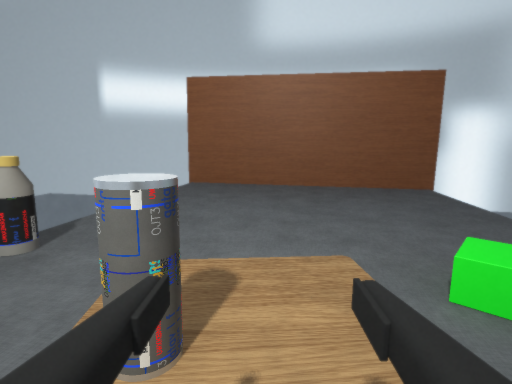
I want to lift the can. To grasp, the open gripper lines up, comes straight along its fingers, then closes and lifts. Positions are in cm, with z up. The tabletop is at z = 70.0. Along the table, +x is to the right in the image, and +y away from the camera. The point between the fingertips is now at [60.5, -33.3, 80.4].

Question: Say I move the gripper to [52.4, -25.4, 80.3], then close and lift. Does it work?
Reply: No.

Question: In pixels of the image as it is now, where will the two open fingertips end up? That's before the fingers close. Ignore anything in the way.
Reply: [75, 228] and [180, 230]

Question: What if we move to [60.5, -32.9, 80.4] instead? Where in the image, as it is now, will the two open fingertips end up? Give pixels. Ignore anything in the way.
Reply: [173, 284] and [348, 287]

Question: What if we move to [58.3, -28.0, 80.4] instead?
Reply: [156, 241] and [279, 243]

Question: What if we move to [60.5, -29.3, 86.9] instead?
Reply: [189, 115] and [333, 117]

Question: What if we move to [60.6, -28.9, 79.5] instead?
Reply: [195, 264] and [324, 267]
